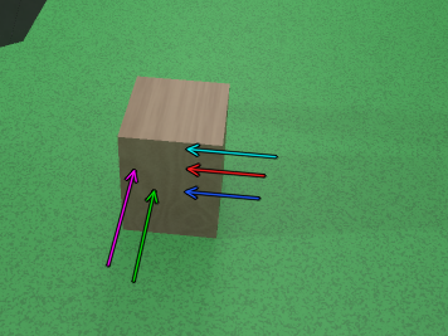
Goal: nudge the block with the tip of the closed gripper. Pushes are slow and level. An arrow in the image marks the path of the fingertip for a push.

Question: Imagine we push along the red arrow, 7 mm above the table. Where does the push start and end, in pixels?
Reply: From [264, 175] to [188, 169]

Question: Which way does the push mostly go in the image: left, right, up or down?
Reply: left

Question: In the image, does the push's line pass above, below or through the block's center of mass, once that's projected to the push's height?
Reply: Above it

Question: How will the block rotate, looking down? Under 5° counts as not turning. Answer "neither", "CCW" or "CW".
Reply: CCW
